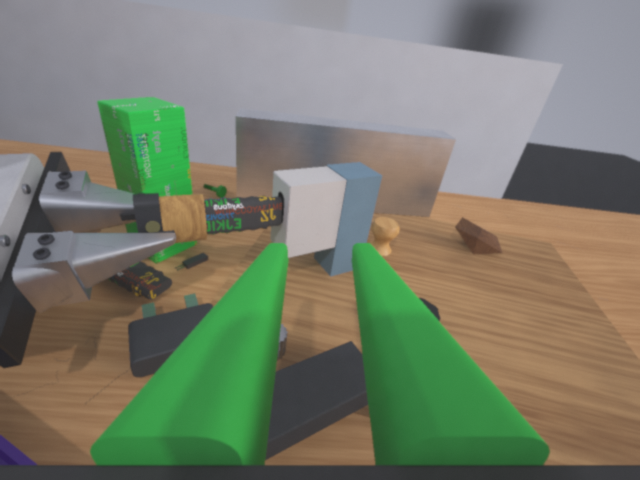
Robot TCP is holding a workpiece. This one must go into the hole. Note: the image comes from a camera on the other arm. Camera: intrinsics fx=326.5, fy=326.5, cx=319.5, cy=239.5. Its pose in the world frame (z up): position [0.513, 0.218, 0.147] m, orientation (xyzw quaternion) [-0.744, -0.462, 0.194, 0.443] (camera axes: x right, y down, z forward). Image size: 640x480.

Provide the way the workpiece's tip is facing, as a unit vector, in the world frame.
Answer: [0.11, 0.99, -0.01]

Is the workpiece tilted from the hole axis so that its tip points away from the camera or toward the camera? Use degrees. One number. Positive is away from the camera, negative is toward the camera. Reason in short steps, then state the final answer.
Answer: If it were straight, the workpiece would be seen about 67° from end-on
It's seen about 73° from end-on
Its rear end leans 73 - 67 = 6° away from the camera, so its tip points toward the camera
Answer: -6

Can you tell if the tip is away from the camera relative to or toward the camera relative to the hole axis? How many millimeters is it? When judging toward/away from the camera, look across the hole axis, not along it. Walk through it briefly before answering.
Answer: Tip at (279, 211), hole at (280, 207)
Gap along the axis ≈ 1.1 mm
Pushed straight in, it lands at (281, 210)
Its miss has a component of 0.5 px toward the camera
Scale that way ≈ 0.65 px/mm
Offset = 0.5 / 0.65 = 0.8 mm
Answer: toward, 0.8 mm

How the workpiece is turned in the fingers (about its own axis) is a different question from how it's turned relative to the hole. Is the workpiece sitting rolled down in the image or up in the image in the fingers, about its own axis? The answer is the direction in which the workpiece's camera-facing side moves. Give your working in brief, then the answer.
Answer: Across its tip, its midline runs from (279, 224) to (280, 197)
Square in the fingers, that would run from (278, 221) to (281, 200)
So it's rolled about 19° up in the image
Answer: up

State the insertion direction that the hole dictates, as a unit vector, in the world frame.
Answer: [0.00, 1.00, 0.00]

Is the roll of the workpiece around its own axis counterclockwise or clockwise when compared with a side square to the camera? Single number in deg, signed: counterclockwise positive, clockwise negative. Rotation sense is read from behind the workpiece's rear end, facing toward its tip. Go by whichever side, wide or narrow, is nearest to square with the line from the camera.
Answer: -22

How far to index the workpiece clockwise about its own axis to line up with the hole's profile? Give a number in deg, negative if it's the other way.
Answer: 7

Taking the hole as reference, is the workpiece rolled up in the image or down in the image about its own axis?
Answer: up
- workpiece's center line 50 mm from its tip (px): (190, 218)
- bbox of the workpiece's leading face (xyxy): [277, 197, 281, 224]
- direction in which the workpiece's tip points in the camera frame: [0.91, -0.11, 0.40]
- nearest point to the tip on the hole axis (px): (278, 208)
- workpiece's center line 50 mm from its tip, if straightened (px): (192, 224)
